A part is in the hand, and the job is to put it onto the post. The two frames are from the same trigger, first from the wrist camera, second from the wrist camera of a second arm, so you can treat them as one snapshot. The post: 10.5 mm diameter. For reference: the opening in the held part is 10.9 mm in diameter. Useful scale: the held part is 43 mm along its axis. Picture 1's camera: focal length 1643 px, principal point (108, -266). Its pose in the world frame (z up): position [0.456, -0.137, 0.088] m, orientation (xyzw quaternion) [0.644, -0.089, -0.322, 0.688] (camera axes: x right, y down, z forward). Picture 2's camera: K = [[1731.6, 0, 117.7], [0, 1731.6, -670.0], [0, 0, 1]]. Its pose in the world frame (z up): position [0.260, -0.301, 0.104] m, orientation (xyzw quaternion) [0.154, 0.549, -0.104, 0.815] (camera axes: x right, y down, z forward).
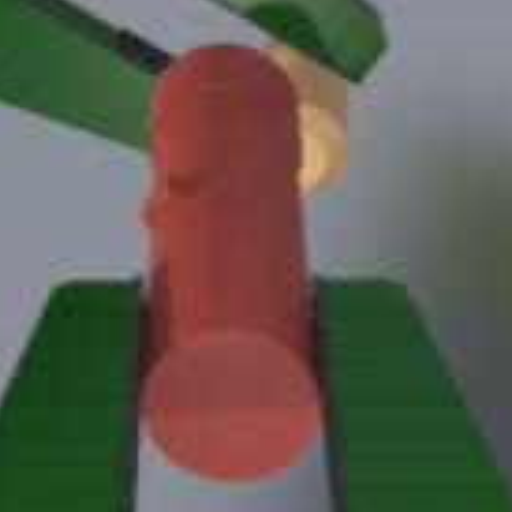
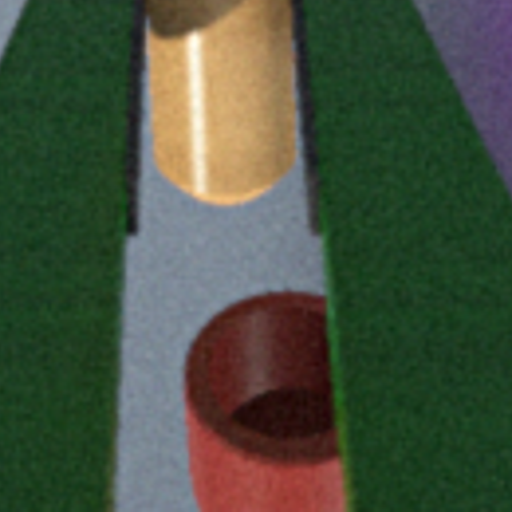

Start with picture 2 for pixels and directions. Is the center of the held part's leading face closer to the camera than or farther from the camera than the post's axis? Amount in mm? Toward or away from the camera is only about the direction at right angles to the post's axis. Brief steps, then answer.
Picture 2: leading end at (288, 370), post at (226, 177)
Picture 1: leading end at (224, 108), post at (295, 158)
Let g be the gap along the axis, d the offset away from picture 2's camera, and s the offset to the right in picture 2
s ≈ 3.8 mm
In picture 2 it looks 11.9 mm out along the axis: 0.84 g - 0.54 d + 0.01 s = 11.9
In picture 1 it looks -7.5 mm across the axis (right is positive): 0.89 d + 0.46 s = -7.5
Solving: g = 7.4 mm, d = -10.4 mm
Final answer: 10.4 mm closer

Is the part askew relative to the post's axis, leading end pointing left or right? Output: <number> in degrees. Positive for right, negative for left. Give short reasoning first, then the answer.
Leading end at (288, 370)
10 mm back along its center line: (295, 488)
If it were straight, that would be at (293, 503)
The difference has a component of 2.8 px right
At about 14.48 px/mm, that's 2.8 / 14.48 = 0.2 mm
Its back end leans asin(0.2 / 10) = 1° that way, so its leading end points left
Final answer: -1

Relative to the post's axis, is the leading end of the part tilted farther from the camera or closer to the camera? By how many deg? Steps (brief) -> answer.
Leading end at (288, 370)
10 mm back along its center line: (295, 488)
If it were straight, that would be at (293, 503)
The difference has a component of 14.6 px farther from the camera
At about 11.4 px/mm, that's 14.6 / 11.4 = 1.3 mm
Its back end leans asin(1.3 / 10) = 7° that way, so its leading end points closer to the camera
Final answer: 7 degrees closer
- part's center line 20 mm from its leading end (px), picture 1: (227, 226)
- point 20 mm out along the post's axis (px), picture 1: (281, 265)
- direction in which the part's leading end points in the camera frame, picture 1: [0.06, -0.30, 0.95]
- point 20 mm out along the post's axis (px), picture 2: (237, 425)
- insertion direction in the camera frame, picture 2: [-0.05, -0.99, -0.12]
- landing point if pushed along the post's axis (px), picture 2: (284, 269)
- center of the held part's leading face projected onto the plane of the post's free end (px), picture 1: (232, 74)
